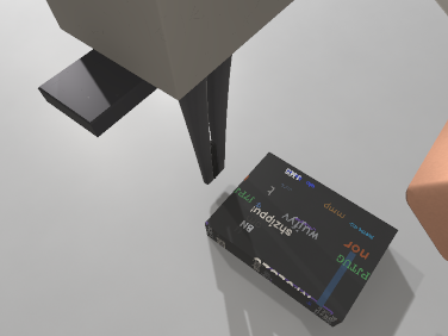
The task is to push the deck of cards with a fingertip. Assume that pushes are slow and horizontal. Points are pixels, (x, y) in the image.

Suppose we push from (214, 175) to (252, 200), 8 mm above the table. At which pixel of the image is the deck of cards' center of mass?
(298, 232)

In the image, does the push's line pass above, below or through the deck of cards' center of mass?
Through it

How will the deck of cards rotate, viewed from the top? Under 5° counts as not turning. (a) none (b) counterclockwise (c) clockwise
a
